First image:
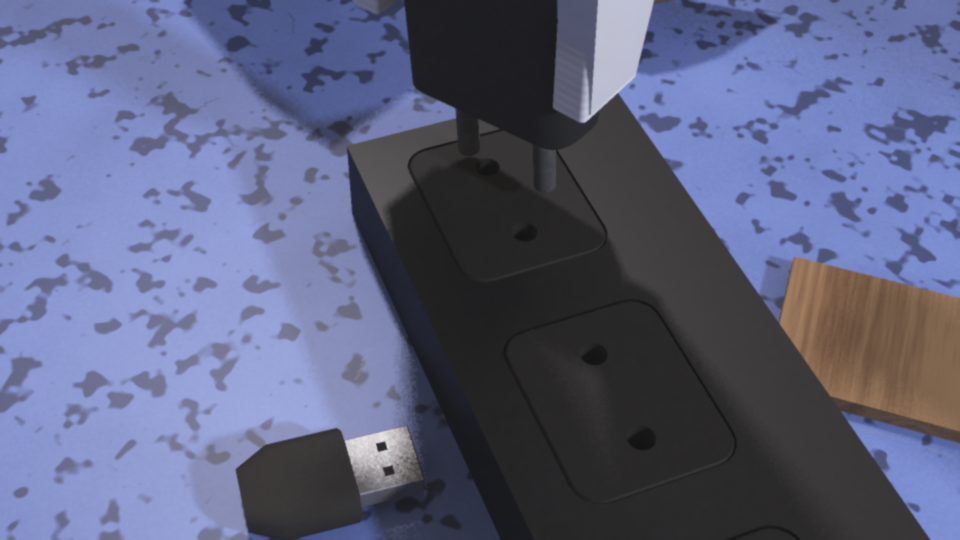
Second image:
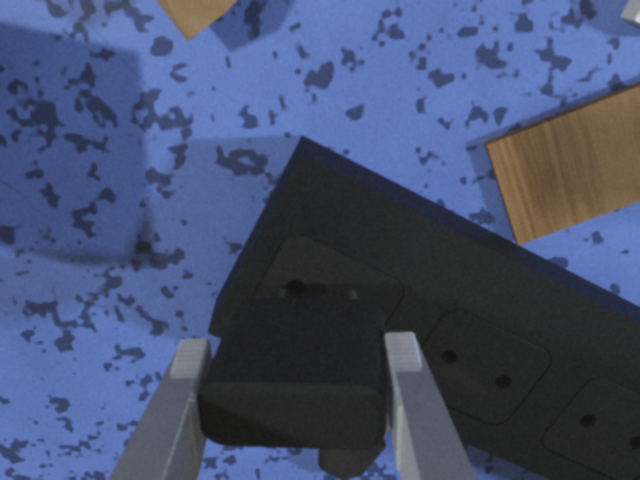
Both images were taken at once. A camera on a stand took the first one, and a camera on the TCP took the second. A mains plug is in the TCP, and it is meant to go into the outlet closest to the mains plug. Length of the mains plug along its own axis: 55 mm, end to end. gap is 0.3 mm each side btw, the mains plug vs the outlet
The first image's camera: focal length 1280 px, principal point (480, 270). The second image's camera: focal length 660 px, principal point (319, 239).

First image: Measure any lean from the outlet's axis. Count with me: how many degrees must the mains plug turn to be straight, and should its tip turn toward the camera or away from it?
4 degrees, away from the camera.
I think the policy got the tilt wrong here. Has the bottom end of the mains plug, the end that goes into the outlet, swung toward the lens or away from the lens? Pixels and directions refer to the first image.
toward
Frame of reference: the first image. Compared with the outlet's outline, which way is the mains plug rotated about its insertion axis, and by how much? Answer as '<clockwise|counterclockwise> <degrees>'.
counterclockwise 29
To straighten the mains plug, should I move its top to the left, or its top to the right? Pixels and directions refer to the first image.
Top to the right
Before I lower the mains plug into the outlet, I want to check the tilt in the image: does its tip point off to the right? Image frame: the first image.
Yes
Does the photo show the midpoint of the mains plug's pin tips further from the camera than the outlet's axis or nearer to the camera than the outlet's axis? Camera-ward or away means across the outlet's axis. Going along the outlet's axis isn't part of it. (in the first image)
further
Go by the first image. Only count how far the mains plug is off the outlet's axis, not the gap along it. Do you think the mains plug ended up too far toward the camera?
No
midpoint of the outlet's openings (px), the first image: (505, 198)
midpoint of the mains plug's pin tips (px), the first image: (506, 168)
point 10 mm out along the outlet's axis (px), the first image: (507, 162)
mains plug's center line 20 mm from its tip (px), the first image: (502, 86)
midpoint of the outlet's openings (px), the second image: (325, 301)
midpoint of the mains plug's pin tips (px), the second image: (314, 294)
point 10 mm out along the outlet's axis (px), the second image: (326, 319)
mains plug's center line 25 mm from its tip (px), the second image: (305, 342)
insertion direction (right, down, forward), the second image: [-0.02, -0.39, 0.92]
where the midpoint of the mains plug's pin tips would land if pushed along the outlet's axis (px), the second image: (314, 288)
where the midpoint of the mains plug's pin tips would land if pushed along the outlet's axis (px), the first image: (505, 180)
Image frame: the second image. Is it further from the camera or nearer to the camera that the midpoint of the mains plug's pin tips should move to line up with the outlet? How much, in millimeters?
4.1 mm further
